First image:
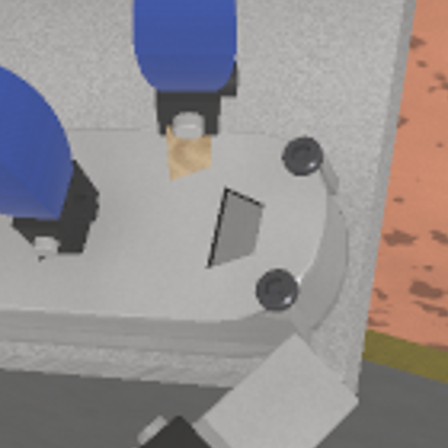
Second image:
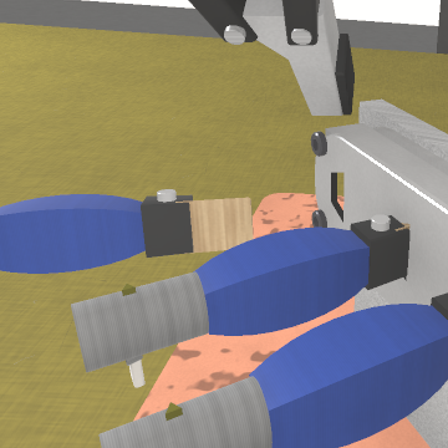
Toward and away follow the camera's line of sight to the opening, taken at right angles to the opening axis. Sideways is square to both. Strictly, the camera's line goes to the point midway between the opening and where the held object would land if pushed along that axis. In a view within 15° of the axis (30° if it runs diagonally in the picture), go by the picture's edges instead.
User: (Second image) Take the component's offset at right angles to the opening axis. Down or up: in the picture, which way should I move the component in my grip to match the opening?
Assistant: up

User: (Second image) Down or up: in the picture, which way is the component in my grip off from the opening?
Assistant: down

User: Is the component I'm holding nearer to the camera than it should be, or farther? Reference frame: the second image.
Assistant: It's farther than it should be.

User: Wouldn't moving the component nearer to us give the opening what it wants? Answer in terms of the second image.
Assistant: Yes

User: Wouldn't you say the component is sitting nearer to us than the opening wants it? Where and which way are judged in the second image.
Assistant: No

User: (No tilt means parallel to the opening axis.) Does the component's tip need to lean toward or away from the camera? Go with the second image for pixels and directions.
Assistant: It needs to lean away from the camera.

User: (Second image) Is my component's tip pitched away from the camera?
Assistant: No.

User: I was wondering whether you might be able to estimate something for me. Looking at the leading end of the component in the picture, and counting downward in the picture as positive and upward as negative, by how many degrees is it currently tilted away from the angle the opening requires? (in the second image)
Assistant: +8.9°
